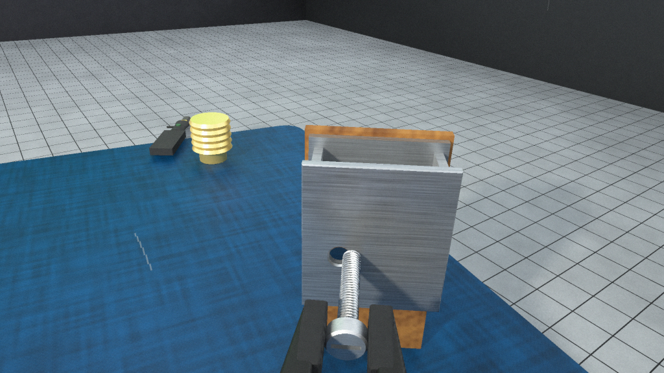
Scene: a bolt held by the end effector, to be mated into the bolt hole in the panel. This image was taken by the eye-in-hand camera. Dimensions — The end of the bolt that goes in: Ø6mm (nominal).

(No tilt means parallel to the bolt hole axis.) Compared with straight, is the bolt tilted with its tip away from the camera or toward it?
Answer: It's tilted with its tip toward the camera.
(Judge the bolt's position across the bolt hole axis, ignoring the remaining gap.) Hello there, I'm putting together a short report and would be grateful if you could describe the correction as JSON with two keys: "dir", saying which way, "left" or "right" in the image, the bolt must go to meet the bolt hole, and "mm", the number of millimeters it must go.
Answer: {"dir": "left", "mm": 4.0}
